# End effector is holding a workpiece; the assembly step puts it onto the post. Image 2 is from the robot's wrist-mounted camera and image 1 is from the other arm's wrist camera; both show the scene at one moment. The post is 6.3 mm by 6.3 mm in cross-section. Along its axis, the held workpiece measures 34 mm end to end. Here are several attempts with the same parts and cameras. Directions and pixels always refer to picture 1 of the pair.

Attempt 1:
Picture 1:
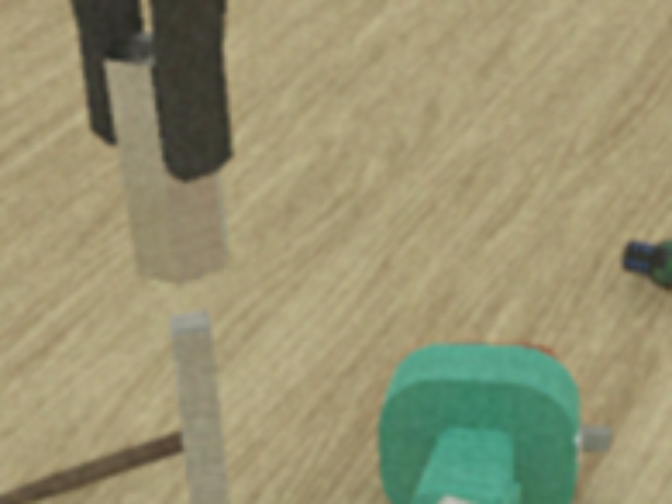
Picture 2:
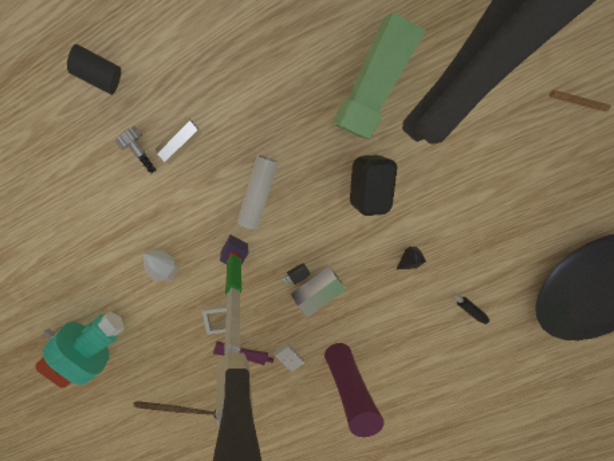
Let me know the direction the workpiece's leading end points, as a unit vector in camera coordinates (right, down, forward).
[0.11, 0.87, 0.49]

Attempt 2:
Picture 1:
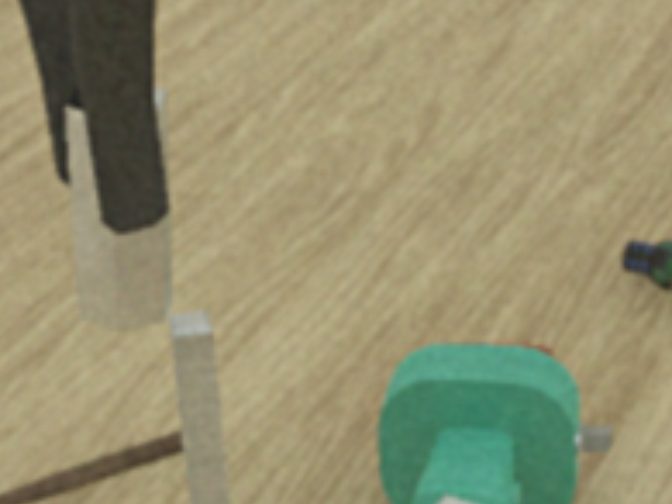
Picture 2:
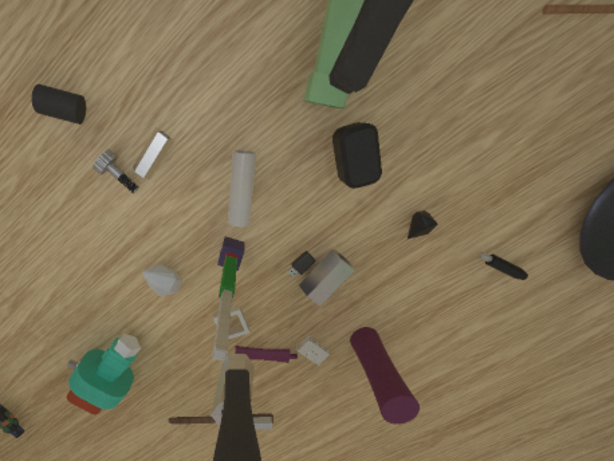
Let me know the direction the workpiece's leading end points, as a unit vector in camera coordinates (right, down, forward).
[0.01, 0.88, 0.48]

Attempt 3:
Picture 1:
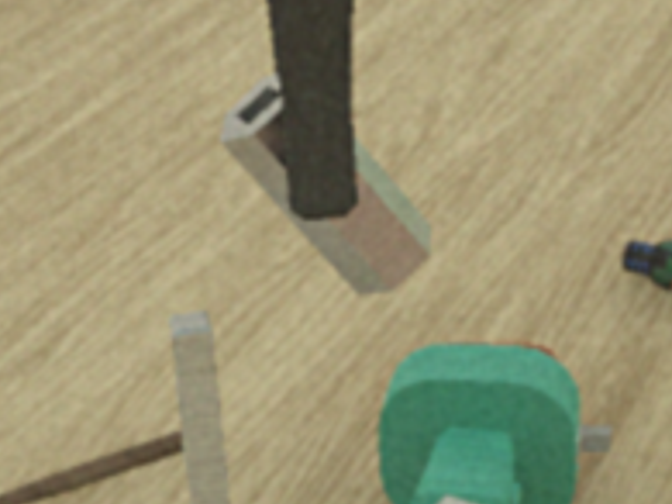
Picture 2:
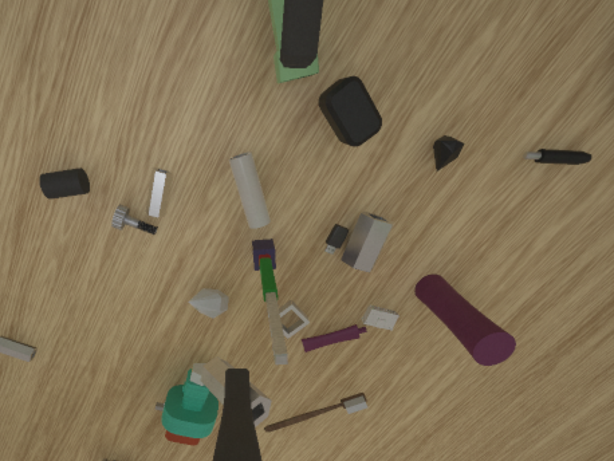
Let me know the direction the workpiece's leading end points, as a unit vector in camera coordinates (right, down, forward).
[0.62, 0.64, 0.44]
